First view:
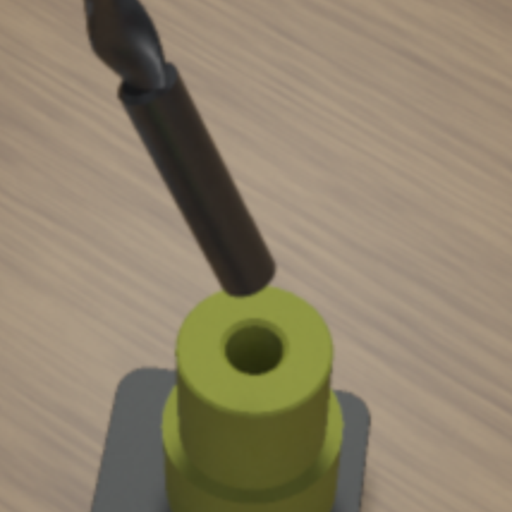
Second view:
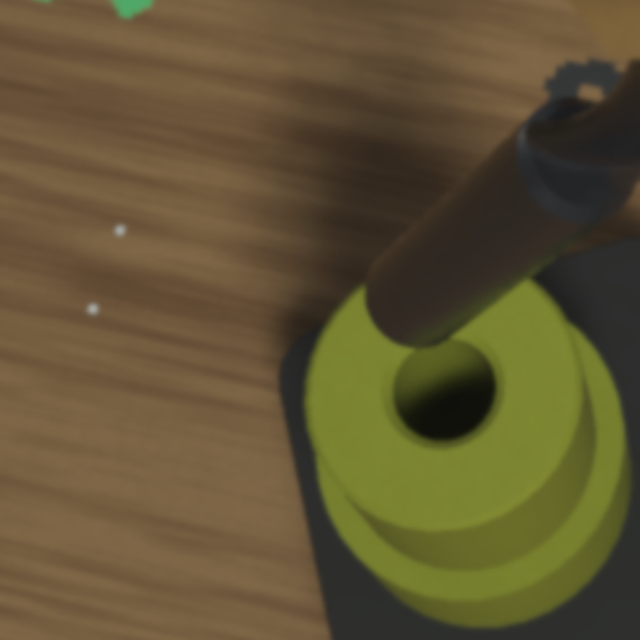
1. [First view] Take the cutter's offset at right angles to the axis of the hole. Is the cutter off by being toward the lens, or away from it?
Toward the lens, 1.6 mm.
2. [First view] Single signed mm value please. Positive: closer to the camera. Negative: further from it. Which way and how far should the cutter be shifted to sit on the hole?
-1.6
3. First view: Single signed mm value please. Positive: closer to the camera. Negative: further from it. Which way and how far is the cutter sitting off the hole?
1.6
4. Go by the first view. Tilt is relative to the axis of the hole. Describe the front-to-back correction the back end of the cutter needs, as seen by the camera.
Leaning toward the camera
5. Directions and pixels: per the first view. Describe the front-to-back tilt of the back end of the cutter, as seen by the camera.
Leaning away from the camera
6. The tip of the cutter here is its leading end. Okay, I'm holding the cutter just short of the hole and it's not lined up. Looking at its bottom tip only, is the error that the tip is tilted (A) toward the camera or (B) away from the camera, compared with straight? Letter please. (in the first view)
A
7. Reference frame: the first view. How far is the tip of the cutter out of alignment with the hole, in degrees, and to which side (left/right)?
21 degrees, right
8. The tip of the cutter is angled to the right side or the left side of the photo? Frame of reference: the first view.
It is angled to the right side.
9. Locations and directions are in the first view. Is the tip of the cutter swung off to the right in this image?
Yes.
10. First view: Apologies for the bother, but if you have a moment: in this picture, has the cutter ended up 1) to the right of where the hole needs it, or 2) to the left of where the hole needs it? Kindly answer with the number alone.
2
